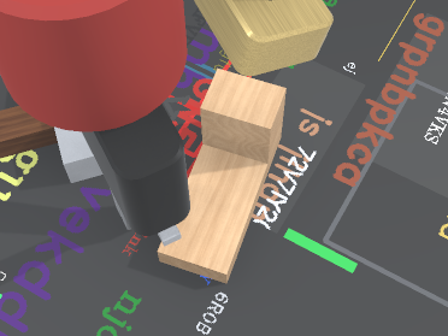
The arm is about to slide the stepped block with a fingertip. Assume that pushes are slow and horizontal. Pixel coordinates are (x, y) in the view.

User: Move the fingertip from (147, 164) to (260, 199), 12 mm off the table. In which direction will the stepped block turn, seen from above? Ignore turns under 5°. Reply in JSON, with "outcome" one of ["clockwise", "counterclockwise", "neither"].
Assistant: {"outcome": "counterclockwise"}
